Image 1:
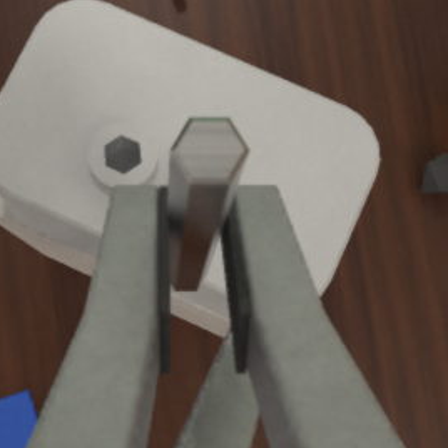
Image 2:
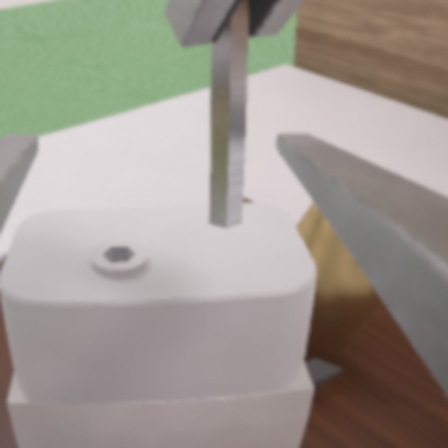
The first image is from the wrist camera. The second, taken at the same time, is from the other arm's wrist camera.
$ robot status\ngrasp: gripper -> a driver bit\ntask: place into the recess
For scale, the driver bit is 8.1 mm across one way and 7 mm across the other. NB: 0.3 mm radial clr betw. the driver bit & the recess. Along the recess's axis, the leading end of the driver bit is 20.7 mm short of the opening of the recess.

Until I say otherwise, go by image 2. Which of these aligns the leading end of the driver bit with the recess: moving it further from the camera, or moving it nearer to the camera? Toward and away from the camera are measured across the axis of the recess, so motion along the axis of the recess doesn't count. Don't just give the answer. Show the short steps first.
Image 2: leading end at x=224, y=220, recess at x=118, y=254
Image 1: leading end at x=185, y=273, recess at x=122, y=154
Let g be the gap along the axis, d the offset away from image 2's camera, and s the offset to the right in image 2
s ≈ 25.0 mm
In image 2 it looks 5.8 mm out along the axis: 0.84 g + 0.54 d - 0.05 s = 5.8
In image 1 it looks -23.4 mm out along the axis: 0.28 g + 0.78 d - 0.57 s = -23.4
Solving: g = 20.7 mm, d = -19.2 mm
=> further
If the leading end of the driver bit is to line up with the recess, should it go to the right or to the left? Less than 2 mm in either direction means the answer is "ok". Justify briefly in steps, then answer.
Leading end at x=224, y=220, recess at x=118, y=254
Gap along the axis ≈ 20.7 mm
Pushed straight in, it lands at x=221, y=296
Its miss has a component of 102.1 px to the right
Scale that way ≈ 4.08 px/mm
Offset = 102.1 / 4.08 = 25.0 mm
=> left
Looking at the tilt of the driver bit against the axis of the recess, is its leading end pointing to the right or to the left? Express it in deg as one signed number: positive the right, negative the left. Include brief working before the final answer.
Leading end at x=224, y=220
30 mm back along its center line: x=228, y=87
If it were straight, that would be at x=228, y=87
The difference has a component of 0.0 px to the left
At about 5.0 px/mm, that's 0.0 / 5.0 = 0.0 mm
Its back end leans asin(0.0 / 30) = 0° that way
=> 0
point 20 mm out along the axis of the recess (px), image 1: x=118, y=125
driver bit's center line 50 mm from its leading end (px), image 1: x=197, y=215
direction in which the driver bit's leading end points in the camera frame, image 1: [0.00, 0.20, 0.98]
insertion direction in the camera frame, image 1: [0.00, 0.20, 0.98]
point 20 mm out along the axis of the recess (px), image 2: x=115, y=186
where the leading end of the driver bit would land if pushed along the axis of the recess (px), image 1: x=182, y=288
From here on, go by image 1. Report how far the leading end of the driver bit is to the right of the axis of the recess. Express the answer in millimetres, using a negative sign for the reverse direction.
12.7
